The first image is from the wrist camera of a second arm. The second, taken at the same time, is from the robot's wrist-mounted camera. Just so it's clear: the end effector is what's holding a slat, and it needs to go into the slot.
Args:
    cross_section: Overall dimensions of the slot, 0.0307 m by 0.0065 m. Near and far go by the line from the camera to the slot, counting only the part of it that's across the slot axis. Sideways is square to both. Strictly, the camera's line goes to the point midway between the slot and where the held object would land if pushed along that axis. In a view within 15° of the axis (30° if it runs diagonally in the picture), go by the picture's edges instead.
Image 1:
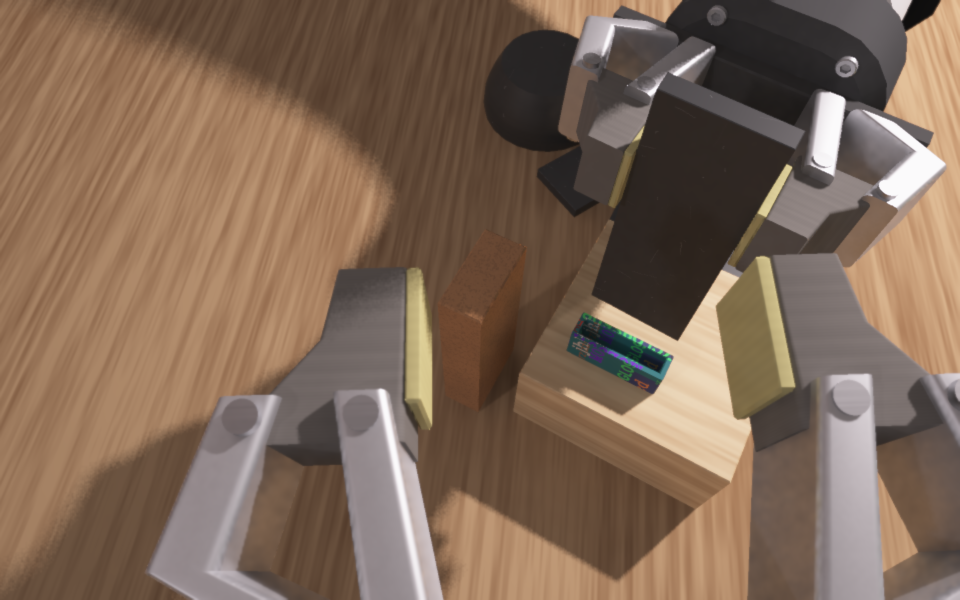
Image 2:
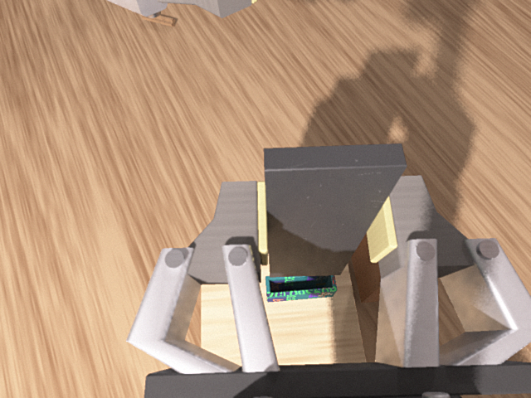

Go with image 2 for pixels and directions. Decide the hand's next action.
Roll the slat 3° counterclockwise, as seen from its upper end. Then slide it straight in.
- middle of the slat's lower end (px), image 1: (637, 311)
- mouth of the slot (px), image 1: (622, 345)
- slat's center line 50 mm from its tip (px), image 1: (680, 217)
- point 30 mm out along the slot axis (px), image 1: (641, 303)
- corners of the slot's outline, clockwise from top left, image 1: (586, 318), (666, 358), (659, 373), (578, 332)
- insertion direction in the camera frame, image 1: [-0.01, 0.48, 0.88]
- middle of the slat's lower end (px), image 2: (304, 269)
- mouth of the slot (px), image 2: (300, 283)
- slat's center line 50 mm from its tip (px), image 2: (316, 224)
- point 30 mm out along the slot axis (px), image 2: (305, 266)
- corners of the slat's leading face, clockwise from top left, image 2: (269, 264), (338, 261), (340, 275), (269, 277)
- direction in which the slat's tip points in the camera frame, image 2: [0.02, 0.45, 0.89]
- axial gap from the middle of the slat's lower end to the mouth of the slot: 25.0 mm
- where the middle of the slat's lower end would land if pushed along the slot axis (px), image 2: (300, 283)
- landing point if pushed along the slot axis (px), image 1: (622, 345)
